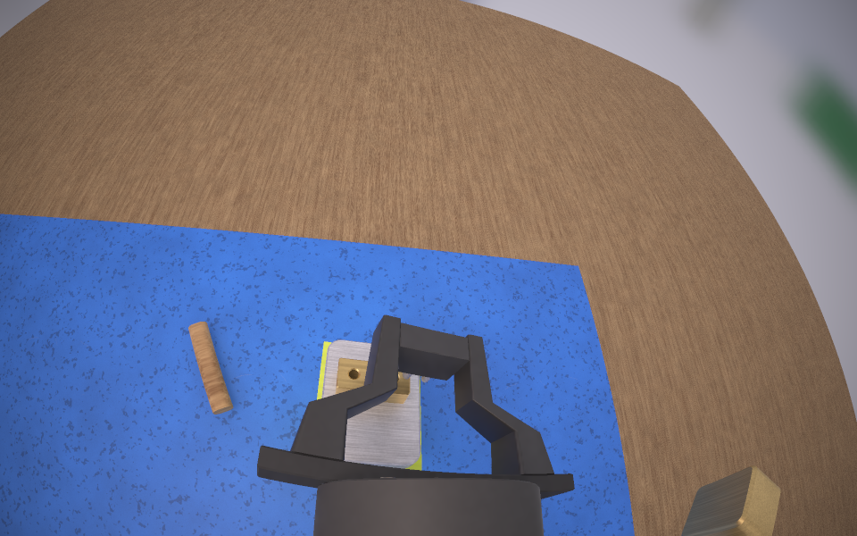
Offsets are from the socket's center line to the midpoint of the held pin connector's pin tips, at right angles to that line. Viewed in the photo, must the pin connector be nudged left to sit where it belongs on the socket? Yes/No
Yes
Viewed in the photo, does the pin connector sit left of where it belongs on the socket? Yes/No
No
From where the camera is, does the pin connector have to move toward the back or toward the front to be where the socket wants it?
front
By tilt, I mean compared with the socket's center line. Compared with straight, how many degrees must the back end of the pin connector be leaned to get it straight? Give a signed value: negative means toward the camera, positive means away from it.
-4°
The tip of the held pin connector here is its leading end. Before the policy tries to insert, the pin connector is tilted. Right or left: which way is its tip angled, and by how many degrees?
Left, 8 degrees
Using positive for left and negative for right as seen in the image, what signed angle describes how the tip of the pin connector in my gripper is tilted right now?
8°
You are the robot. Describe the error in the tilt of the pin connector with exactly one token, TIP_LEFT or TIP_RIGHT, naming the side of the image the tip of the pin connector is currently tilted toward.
TIP_LEFT
